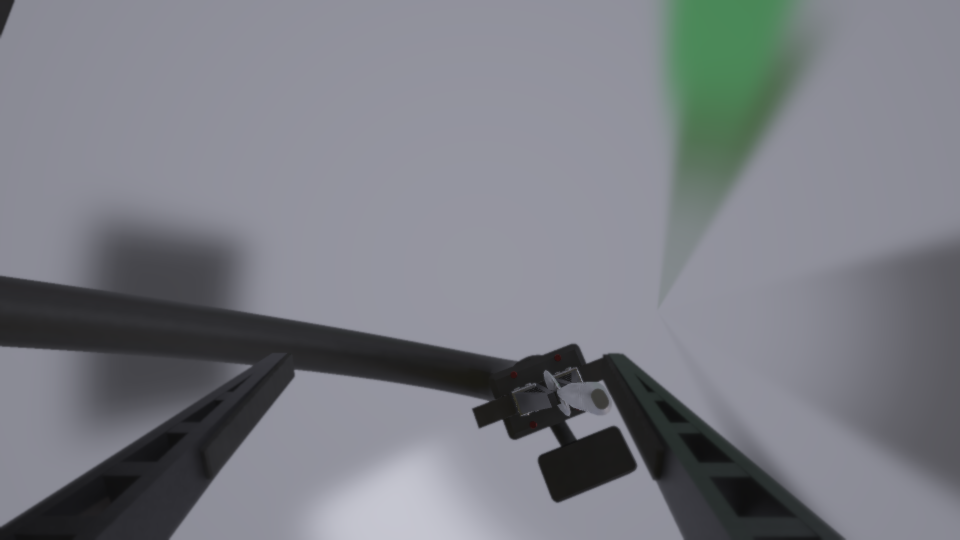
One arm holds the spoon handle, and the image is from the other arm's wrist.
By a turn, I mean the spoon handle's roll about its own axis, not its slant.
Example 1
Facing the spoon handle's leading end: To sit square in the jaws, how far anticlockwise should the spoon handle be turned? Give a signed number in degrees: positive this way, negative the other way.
-5.7
